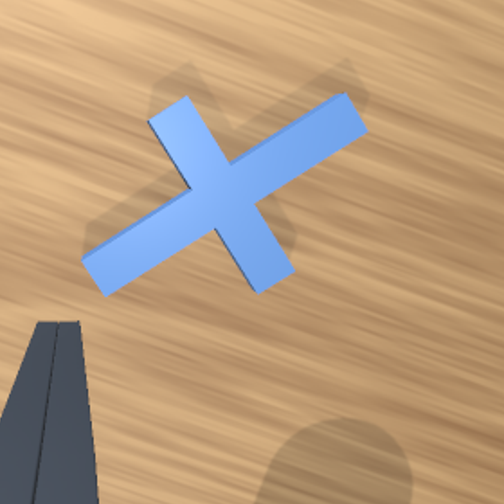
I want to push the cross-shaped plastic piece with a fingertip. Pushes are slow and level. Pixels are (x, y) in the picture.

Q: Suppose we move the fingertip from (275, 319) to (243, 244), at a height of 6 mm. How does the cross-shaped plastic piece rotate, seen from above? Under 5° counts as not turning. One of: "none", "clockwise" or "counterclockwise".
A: none
